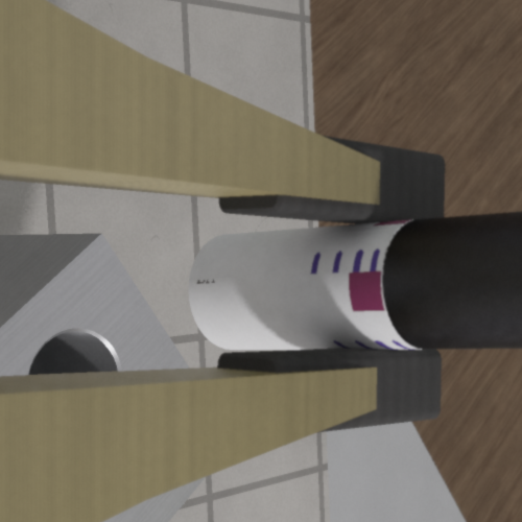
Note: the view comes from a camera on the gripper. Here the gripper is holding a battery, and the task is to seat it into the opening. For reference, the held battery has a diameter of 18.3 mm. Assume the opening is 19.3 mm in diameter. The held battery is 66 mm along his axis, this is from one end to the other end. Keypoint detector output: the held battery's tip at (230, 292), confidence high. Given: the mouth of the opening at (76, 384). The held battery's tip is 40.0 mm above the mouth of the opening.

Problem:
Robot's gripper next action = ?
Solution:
Tilt the battery's tail end 3° down in the image, pivoting on its leading end. Shift the battery 17 mm down in the image and 2 mm away from the camera. Then guide it straight in.
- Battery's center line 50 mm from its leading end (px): (494, 281)
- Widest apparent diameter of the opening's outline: 107 px
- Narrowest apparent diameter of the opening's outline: 90 px
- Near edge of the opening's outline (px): (29, 383)
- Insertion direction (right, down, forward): [-0.81, -0.05, 0.58]
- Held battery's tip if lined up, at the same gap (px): (231, 400)
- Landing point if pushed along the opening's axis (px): (74, 288)
